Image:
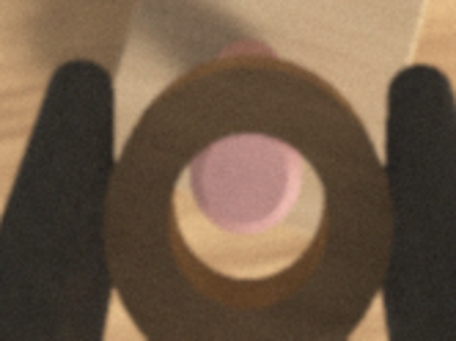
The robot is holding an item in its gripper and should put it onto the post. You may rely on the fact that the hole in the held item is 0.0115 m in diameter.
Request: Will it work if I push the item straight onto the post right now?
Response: Not yet. Shift the item 3.9 mm toward the bottom of the picture. Then guide it straight on.
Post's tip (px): (245, 176)
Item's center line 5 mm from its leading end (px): (248, 218)
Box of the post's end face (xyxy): [202, 130, 288, 223]
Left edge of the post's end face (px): (202, 177)
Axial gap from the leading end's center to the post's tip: 19.2 mm
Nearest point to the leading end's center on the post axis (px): (242, 251)
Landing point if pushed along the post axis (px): (250, 133)
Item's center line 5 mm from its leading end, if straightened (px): (248, 218)
